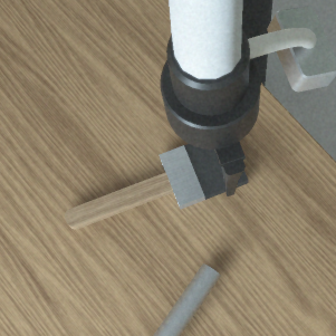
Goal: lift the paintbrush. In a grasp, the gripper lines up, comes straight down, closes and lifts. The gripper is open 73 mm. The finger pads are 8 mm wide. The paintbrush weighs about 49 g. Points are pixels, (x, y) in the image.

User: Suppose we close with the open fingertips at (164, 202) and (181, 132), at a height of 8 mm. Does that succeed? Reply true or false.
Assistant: true
